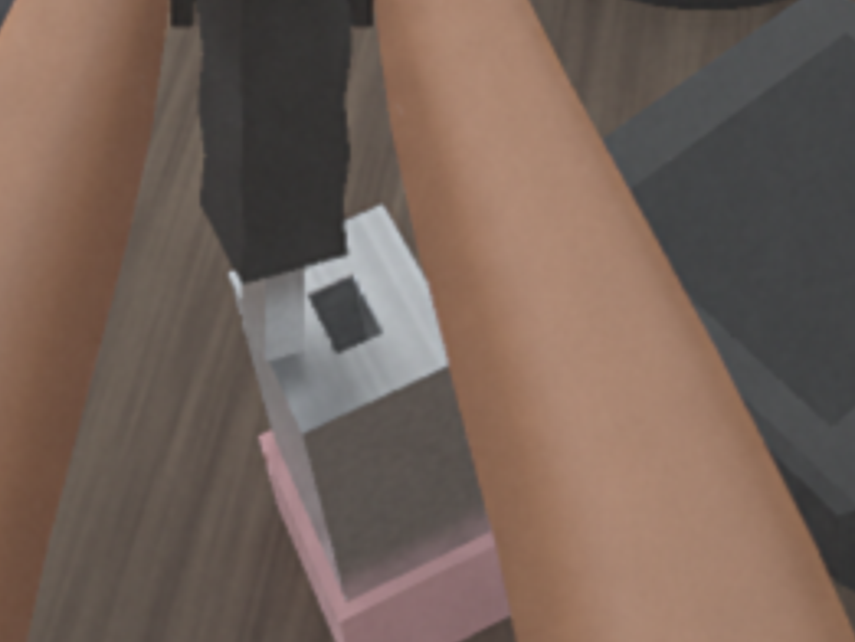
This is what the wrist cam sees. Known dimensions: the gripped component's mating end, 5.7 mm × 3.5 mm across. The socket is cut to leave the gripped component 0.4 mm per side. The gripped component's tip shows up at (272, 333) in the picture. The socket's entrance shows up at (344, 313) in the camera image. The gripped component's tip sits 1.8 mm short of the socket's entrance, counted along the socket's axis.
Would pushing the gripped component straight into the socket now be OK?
Not yet. Swing the gripped component's top 11° left and 9° closer to the camera, pivoting on its lower end. Move the gripped component 6.2 mm right and 1.4 mm farther from the camera. Then slide it straight in.
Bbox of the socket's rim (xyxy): [306, 273, 383, 353]
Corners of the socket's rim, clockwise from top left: (306, 294), (352, 273), (383, 332), (336, 353)
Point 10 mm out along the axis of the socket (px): (326, 235)
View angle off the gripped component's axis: 47°
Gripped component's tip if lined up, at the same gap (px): (341, 299)
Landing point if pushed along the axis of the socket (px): (276, 346)
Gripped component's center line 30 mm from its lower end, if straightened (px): (206, 82)
